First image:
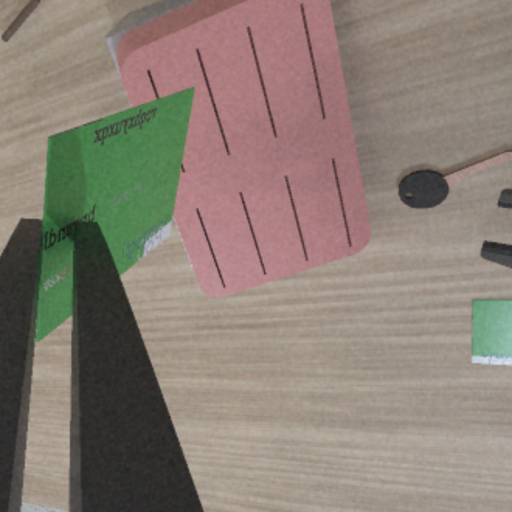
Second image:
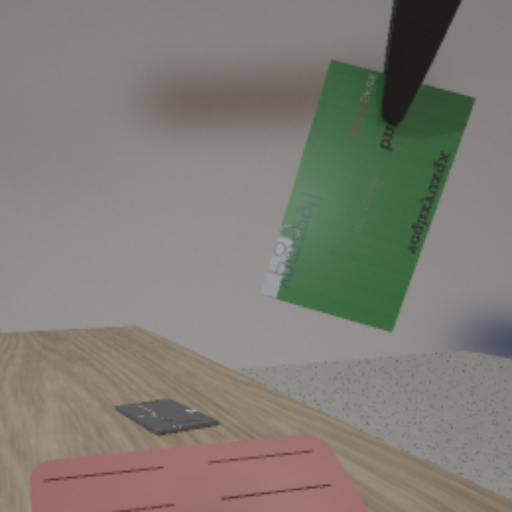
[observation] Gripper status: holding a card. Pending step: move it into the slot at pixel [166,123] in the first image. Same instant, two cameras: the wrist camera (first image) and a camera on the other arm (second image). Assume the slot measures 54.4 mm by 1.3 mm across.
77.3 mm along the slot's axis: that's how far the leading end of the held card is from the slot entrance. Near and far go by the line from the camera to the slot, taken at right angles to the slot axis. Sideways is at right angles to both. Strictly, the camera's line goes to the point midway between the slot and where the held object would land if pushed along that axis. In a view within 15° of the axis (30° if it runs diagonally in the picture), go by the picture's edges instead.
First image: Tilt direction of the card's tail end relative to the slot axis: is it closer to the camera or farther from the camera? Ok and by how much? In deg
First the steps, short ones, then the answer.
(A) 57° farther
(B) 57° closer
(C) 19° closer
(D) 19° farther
Tip at [180, 165]
50 mm back along its center line: [113, 206]
If it were straight, that would be at [208, 236]
The difference has a component of 50.0 px closer to the camera
At about 3.11 px/mm, that's 50.0 / 3.11 = 16.1 mm
Its tail end leans asin(16.1 / 50) = 19° that way, so its tip points farther from the camera
Final answer: C
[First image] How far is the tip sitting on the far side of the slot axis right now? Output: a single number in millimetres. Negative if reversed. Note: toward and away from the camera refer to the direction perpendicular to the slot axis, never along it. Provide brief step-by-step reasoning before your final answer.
The first image: tip at [180, 165], slot at [166, 123]
The second image: tip at [325, 313], slot at [261, 456]
Let g be the gap along the axis, d the offset away from the first image's camera, and s the offset to the right in the first image
s ≈ -1.2 mm
In the first image it looks 15.3 mm out along the axis: 0.35 g + 0.94 d + 0.01 s = 15.3
In the second image it looks 61.5 mm out along the axis: 0.73 g - 0.35 d - 0.59 s = 61.5
Solving: g = 77.3 mm, d = -12.5 mm
Final answer: -12.5
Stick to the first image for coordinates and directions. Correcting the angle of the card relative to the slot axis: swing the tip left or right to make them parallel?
Left
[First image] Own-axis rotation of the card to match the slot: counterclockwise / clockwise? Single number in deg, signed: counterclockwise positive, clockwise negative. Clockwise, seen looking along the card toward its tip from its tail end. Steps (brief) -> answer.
Across its tip, its midline runs from [169, 231] to [193, 91]
Matched to the slot, that would run from [199, 234] to [160, 93]
So it's rolled about 26° clockwise
Final answer: 26
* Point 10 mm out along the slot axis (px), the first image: [169, 130]
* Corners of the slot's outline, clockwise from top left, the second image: [209, 461], [310, 450], [311, 452], [210, 463]
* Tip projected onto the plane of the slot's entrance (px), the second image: [284, 451]
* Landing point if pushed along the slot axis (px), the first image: [154, 100]
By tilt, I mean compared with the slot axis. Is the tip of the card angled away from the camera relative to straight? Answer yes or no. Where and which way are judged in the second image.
no
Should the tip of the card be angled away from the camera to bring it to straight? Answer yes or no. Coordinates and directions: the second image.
yes
